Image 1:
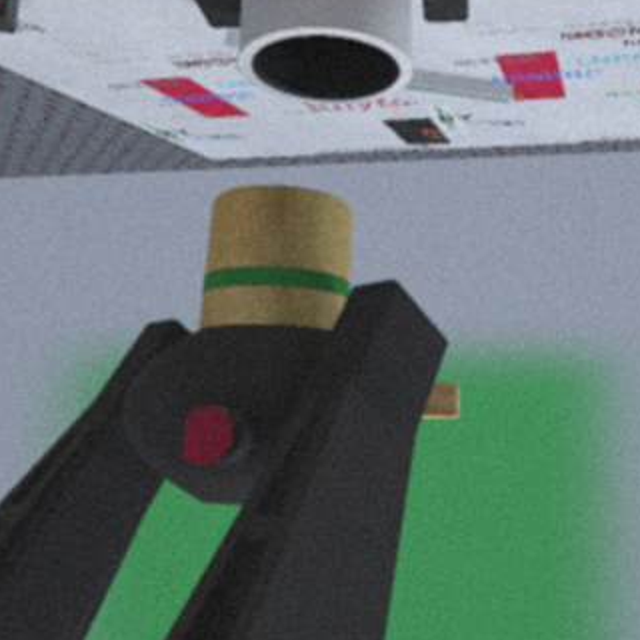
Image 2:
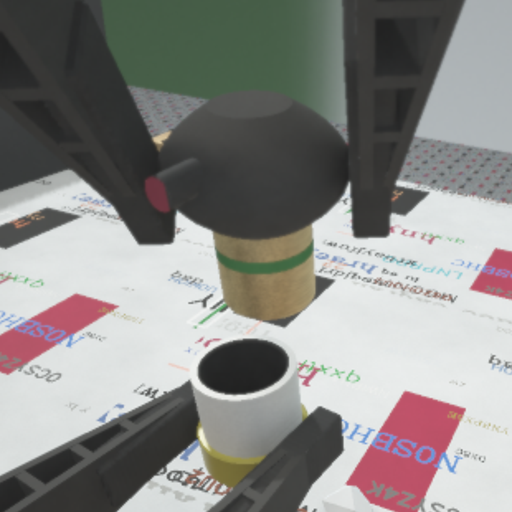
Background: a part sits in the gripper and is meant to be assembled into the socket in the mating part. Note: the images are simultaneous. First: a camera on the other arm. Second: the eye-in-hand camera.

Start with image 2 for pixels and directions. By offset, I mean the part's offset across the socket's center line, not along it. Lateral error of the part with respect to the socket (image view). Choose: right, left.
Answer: Right
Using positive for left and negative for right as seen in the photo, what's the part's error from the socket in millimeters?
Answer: -7.9 mm
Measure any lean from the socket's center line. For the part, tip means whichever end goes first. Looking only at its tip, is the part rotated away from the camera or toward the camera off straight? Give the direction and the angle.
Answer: Away from the camera, 2°
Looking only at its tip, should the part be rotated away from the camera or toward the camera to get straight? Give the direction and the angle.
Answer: Toward the camera, 2°
